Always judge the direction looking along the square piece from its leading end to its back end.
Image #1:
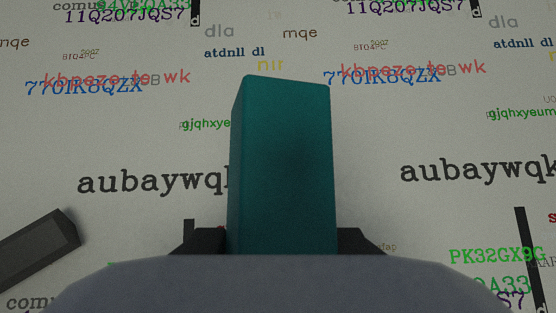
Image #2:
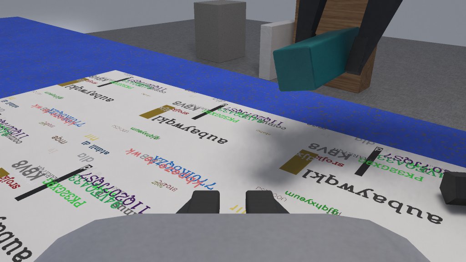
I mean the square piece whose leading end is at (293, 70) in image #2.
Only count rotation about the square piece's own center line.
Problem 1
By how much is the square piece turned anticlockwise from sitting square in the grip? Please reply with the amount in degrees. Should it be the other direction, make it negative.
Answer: +15
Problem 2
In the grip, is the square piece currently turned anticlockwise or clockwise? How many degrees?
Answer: Anticlockwise, 15°
